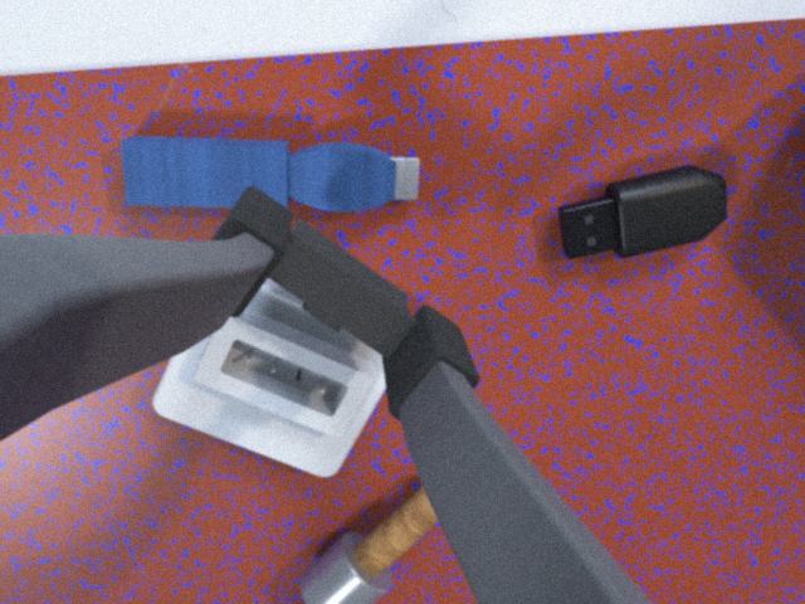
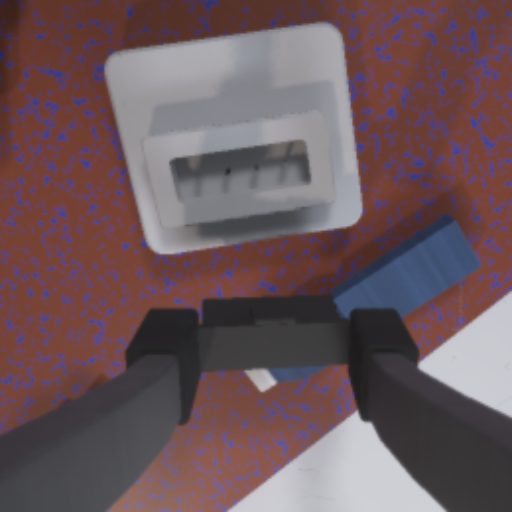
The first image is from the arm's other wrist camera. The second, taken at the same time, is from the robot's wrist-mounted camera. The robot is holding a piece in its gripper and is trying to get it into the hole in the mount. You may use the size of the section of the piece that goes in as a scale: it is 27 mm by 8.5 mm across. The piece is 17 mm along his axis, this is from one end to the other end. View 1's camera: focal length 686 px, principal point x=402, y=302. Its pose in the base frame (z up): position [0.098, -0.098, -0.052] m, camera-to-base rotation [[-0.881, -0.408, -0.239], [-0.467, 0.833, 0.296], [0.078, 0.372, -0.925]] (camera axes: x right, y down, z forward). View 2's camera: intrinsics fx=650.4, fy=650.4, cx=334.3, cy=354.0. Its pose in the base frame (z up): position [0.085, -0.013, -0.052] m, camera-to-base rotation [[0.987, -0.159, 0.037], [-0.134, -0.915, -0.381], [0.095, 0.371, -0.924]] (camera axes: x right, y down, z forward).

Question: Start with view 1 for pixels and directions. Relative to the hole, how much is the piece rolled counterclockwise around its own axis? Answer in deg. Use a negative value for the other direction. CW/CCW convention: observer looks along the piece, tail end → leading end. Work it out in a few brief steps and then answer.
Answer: Across its leading end, its midline runs from x=287, y=234 to x=396, y=311
Matched to the hole, that would run from x=282, y=243 to x=401, y=302
So it's rolled about 9° clockwise
Final answer: -9
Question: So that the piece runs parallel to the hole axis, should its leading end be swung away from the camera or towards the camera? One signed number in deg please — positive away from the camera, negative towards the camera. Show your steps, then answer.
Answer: Leading end at x=343, y=273
10 mm back along its center line: x=340, y=286
If it were straight, that would be at x=343, y=291
The difference has a component of 4.2 px towards the camera
At about 4.94 px/mm, that's 4.2 / 4.94 = 0.9 mm
Its tail end leans asin(0.9 / 10) = 5° that way, so its leading end points away from the camera
Final answer: -5
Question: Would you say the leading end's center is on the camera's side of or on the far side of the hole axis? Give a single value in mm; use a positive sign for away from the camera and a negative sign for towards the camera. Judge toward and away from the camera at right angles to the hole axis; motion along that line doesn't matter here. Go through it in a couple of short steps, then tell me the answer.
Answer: Leading end at x=343, y=273, hole at x=285, y=379
Gap along the axis ≈ 4.3 mm
Pushed straight in, it lands at x=343, y=266
Its miss has a component of 117.6 px towards the camera
Scale that way ≈ 4.25 px/mm
Offset = 117.6 / 4.25 = 27.7 mm
Final answer: -27.7
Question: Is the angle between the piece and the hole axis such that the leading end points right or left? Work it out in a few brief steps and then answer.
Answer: Leading end at x=343, y=273
10 mm back along its center line: x=340, y=286
If it were straight, that would be at x=343, y=291
The difference has a component of 3.2 px left
At about 5.29 px/mm, that's 3.2 / 5.29 = 0.6 mm
Its tail end leans asin(0.6 / 10) = 3° that way, so its leading end points right
Final answer: right
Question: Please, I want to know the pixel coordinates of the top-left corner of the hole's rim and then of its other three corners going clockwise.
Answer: x=235, y=338, x=349, y=386, x=332, y=418, x=218, y=371
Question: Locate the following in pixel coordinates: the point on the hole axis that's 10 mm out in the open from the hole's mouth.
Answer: x=281, y=402
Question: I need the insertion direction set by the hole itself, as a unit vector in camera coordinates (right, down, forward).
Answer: [-0.08, -0.37, 0.92]
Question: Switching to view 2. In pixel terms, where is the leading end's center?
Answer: x=267, y=315
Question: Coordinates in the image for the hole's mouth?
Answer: x=241, y=171
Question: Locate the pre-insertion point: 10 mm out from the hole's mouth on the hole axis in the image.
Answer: x=239, y=177
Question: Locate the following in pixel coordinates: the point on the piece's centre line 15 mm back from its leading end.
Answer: x=274, y=343
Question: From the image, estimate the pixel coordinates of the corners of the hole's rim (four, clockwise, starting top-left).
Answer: x=168, y=159, x=305, y=138, x=312, y=184, x=178, y=204
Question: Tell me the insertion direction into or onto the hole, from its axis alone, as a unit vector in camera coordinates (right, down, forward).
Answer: [-0.09, -0.37, 0.92]
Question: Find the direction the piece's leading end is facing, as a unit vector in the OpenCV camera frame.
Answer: [-0.19, -0.41, 0.89]
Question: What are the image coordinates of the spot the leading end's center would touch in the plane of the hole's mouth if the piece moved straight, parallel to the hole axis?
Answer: x=267, y=309
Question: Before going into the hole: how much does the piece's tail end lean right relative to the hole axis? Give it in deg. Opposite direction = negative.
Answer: 5
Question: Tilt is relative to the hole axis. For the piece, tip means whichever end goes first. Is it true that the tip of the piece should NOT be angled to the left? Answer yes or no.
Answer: yes
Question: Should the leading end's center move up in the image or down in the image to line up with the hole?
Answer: up
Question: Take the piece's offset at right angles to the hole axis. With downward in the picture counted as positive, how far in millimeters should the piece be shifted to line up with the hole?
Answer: -29.1 mm
